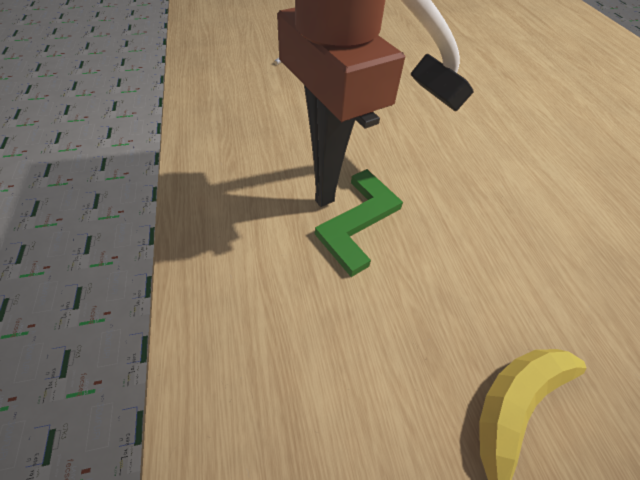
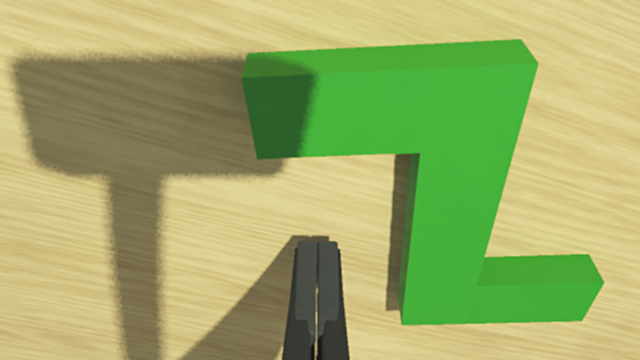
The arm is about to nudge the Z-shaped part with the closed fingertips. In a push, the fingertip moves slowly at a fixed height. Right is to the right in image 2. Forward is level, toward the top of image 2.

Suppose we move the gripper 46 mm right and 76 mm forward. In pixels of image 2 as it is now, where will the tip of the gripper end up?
[560, 7]

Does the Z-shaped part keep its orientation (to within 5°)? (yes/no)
no

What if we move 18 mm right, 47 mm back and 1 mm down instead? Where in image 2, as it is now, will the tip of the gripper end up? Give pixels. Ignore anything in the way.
[366, 337]

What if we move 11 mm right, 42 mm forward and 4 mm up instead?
[362, 156]

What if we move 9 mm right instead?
[348, 259]

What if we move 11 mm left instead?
[280, 259]
